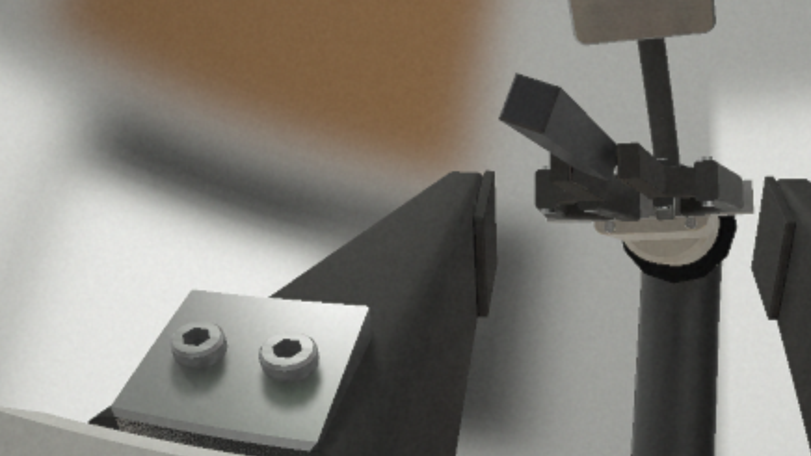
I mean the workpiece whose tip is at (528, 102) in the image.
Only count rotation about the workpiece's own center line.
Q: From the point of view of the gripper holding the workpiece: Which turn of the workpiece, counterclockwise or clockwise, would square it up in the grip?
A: clockwise
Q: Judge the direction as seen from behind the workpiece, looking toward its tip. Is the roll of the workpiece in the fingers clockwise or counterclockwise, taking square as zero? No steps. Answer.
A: counterclockwise
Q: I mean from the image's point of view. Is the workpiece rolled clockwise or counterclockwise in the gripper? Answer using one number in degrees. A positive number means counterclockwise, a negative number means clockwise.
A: -22
